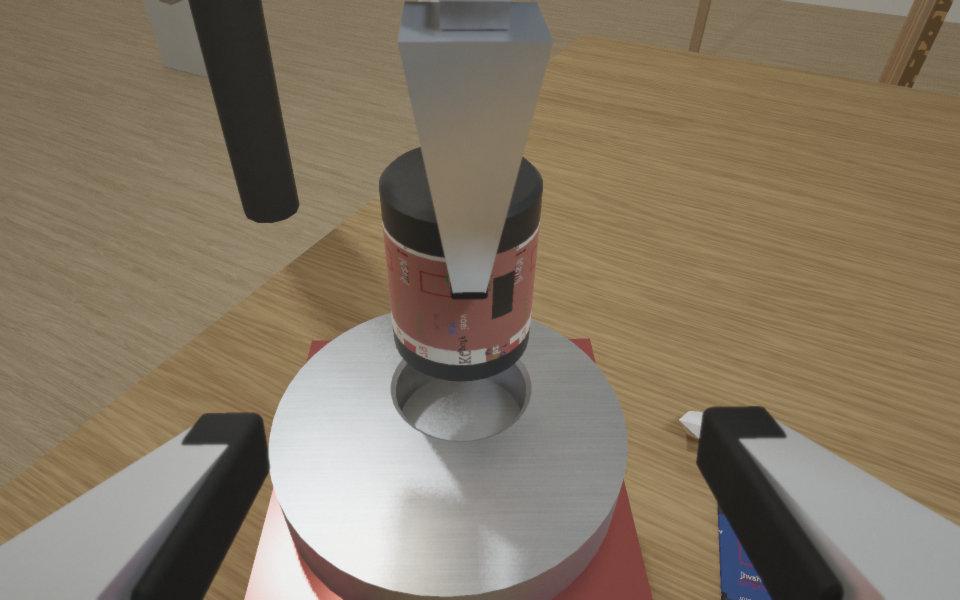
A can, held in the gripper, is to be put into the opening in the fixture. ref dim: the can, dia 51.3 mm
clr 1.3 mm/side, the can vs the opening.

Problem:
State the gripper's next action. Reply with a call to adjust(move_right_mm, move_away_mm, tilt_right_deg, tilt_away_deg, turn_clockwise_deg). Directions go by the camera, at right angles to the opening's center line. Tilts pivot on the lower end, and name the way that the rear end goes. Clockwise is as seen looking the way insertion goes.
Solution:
adjust(-0.2, 0.0, 0, 0, 0)
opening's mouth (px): [461, 384]
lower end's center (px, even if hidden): [461, 335]
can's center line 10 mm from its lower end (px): [461, 315]
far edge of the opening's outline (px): [461, 338]
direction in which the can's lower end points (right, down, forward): [-0.01, 0.77, 0.64]
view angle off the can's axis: 47 degrees
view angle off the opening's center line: 42 degrees
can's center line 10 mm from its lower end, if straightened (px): [461, 315]
